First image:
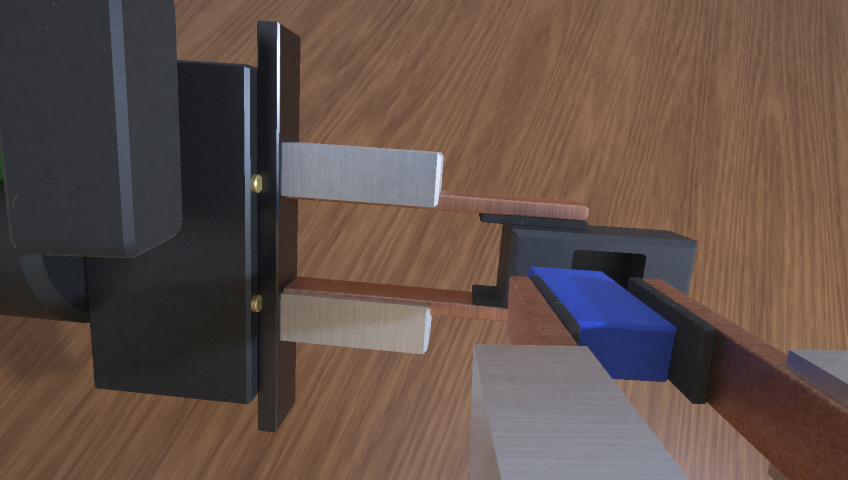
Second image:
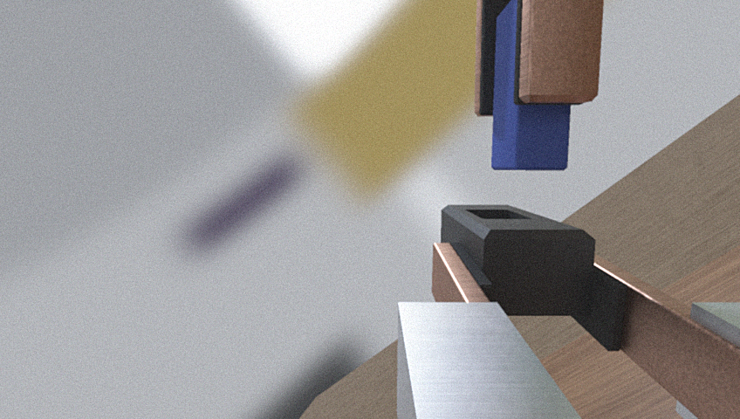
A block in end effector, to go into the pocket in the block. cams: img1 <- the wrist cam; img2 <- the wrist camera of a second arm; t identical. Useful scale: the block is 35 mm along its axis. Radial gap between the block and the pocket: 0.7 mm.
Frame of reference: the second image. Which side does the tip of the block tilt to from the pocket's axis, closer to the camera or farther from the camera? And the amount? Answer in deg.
closer, 1°
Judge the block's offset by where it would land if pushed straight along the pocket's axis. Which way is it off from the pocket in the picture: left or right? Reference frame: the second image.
Right
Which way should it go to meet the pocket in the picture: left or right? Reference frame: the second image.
Left
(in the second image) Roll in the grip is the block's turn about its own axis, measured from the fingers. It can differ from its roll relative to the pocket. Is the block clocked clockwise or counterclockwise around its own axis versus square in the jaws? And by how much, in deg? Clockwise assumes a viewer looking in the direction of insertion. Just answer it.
clockwise, 4°
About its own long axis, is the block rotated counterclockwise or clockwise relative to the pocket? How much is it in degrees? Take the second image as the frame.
clockwise, 1°
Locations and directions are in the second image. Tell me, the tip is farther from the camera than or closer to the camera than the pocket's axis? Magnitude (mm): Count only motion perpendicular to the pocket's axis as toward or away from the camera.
closer, 13 mm
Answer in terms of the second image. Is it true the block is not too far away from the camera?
Yes
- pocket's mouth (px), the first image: (607, 273)
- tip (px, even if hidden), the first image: (562, 288)
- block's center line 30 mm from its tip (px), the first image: (612, 341)
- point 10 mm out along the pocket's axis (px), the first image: (622, 284)
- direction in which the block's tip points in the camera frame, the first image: [-0.02, -0.22, 0.98]
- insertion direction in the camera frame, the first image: [0.00, -0.20, 0.98]
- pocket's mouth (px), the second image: (495, 213)
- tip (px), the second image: (525, 170)
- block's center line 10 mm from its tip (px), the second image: (527, 122)
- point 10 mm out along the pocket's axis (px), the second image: (497, 173)
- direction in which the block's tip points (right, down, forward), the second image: [-0.01, 1.00, 0.10]
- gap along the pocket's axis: 11 mm
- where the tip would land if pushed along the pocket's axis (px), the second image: (523, 222)
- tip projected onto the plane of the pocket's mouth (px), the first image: (550, 275)
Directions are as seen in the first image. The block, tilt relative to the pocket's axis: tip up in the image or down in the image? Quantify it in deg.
up, 1°
